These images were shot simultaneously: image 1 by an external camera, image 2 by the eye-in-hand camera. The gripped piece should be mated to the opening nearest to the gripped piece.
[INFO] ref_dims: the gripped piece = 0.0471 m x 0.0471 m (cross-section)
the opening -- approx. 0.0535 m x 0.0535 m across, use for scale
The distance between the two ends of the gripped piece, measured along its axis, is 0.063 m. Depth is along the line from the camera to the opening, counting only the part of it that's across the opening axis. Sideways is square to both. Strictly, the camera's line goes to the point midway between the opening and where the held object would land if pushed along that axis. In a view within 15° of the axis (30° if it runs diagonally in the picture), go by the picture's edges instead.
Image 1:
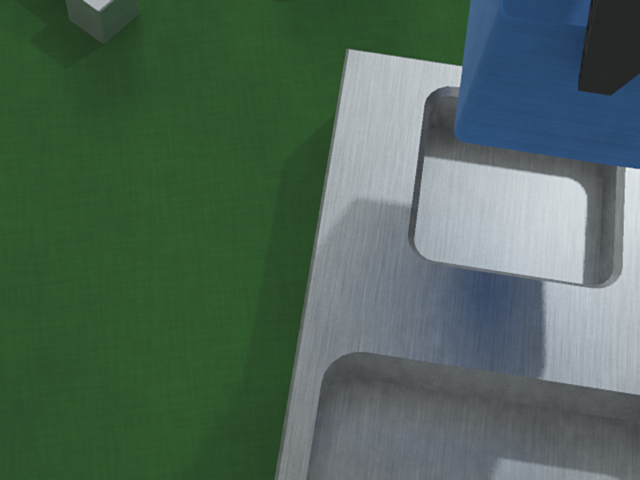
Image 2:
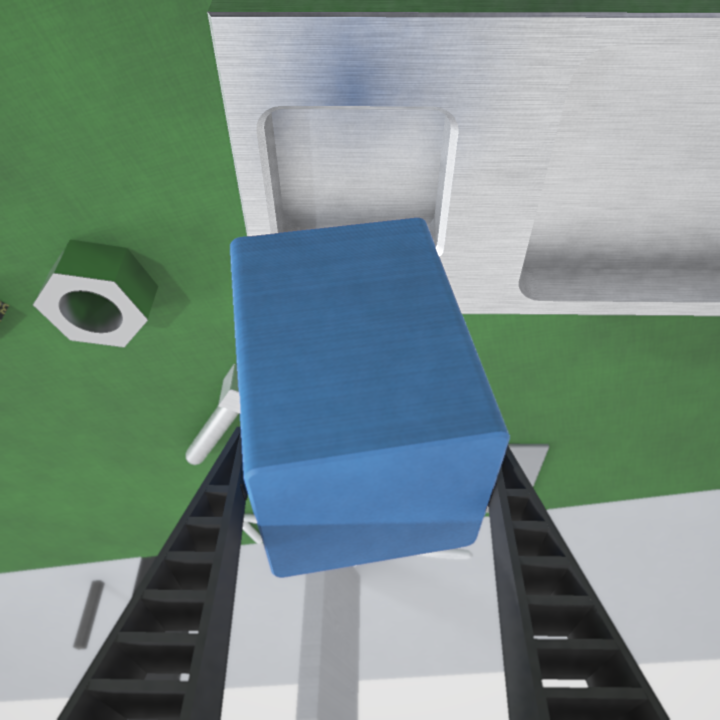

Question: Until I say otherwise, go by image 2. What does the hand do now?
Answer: Swing the gripped piece's rear end 11 degrees left, pivoting on its leading end. Shift the gripped piece 0.006 m right. Then slide it straight in.
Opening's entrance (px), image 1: (520, 183)
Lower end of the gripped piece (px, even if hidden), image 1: (559, 67)
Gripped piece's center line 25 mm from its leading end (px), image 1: (584, 19)
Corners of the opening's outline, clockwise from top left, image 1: (433, 89), (620, 117), (614, 285), (413, 253)
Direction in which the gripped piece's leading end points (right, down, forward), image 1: [-0.03, 0.30, 0.95]
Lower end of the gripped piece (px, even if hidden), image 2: (333, 297)
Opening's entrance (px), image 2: (357, 194)
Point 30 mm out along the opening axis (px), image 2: (355, 258)
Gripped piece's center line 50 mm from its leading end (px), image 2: (366, 459)
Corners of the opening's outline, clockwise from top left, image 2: (260, 112), (453, 113), (436, 261), (280, 259)
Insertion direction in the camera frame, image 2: [0.02, -0.77, 0.64]
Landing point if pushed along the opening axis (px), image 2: (339, 194)
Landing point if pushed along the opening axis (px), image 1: (522, 165)

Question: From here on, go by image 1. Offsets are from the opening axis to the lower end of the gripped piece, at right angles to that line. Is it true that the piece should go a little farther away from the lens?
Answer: No
